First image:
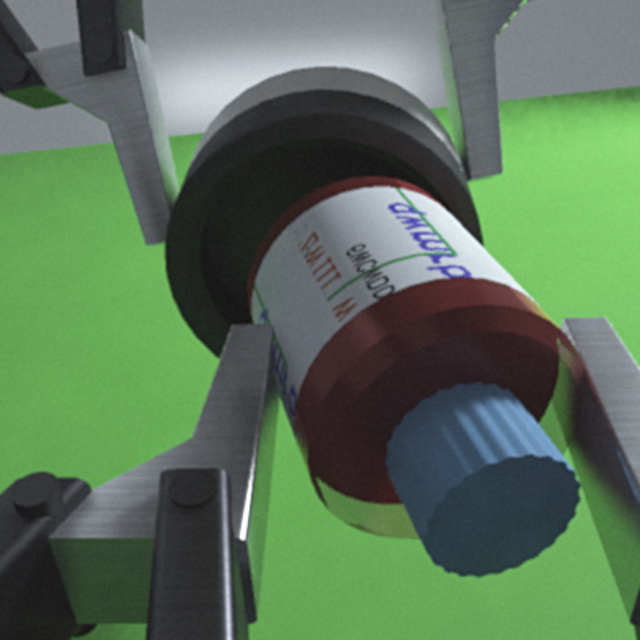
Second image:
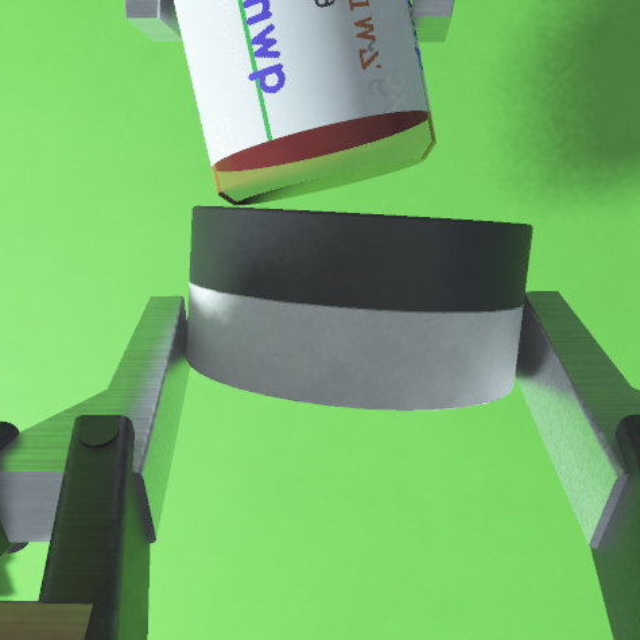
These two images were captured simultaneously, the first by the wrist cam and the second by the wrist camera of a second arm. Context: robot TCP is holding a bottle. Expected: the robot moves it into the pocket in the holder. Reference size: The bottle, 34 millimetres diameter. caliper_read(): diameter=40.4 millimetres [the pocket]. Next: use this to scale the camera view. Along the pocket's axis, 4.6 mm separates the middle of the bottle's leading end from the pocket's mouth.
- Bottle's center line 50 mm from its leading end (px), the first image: (491,499)
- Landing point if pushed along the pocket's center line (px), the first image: (352,262)
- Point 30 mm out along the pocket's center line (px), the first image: (318,386)
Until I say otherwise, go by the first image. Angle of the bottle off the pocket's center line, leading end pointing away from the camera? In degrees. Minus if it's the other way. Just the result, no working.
1
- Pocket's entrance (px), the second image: (356,215)
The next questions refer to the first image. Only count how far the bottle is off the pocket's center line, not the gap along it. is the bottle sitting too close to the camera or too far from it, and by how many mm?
too close to the camera, 2 mm
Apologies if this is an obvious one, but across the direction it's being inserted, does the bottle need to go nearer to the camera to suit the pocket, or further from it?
further
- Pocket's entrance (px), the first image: (322,271)
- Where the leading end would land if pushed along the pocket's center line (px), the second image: (325,213)
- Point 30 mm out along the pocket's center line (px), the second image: (372,12)
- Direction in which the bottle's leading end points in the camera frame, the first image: [-0.23, -0.54, 0.81]
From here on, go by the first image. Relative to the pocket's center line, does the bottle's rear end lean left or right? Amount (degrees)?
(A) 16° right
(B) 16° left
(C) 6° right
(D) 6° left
A
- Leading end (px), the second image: (327,183)
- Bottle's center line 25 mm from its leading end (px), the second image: (293,18)
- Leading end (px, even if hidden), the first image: (352,276)
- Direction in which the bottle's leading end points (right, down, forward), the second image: [0.22, 0.97, 0.11]
